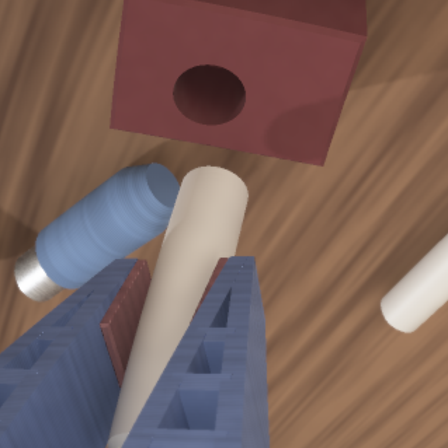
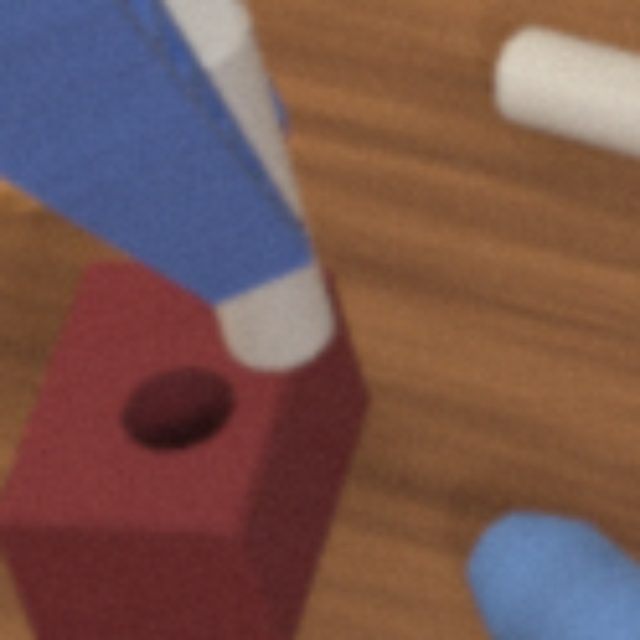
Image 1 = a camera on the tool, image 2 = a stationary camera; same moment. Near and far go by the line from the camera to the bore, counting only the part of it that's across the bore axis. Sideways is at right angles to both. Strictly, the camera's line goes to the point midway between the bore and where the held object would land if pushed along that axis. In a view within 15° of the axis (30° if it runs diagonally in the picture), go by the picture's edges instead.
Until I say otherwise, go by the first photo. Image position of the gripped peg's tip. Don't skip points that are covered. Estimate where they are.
(216, 187)

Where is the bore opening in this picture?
(209, 95)

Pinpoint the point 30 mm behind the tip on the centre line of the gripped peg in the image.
(179, 324)

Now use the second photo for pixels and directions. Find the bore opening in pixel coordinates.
(178, 409)

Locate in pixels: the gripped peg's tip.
(281, 333)

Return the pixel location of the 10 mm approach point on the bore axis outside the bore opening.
(157, 349)

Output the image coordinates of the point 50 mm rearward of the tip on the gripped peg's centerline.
(195, 40)

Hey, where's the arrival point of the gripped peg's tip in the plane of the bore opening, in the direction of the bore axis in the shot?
(297, 385)

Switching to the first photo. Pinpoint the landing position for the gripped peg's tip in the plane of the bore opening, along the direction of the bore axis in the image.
(221, 155)

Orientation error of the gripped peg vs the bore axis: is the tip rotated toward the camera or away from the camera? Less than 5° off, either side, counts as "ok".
ok

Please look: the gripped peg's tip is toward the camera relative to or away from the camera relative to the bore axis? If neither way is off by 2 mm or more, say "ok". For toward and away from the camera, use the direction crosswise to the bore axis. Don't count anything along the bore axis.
Away

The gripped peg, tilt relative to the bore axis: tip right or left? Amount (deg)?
Right, 5°
